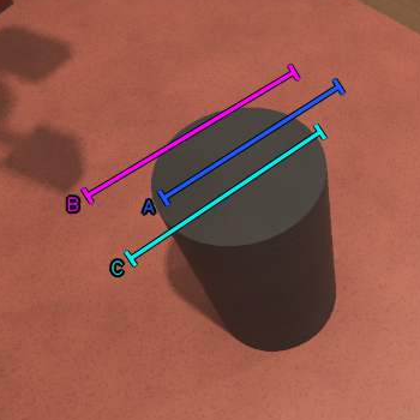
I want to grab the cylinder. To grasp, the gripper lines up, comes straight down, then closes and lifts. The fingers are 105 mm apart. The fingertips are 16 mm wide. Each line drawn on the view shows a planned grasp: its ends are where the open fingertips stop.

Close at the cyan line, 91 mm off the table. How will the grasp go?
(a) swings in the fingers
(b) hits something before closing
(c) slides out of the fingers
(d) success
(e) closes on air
d
